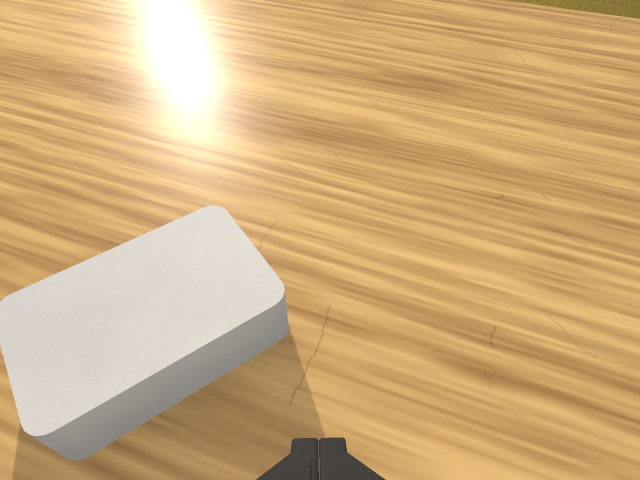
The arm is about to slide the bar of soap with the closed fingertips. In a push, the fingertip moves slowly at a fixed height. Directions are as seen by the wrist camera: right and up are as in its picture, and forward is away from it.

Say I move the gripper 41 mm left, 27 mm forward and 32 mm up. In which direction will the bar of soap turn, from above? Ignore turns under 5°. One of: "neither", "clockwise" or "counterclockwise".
counterclockwise

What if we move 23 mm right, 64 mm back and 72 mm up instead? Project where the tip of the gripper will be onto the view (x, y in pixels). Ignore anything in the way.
(458, 189)
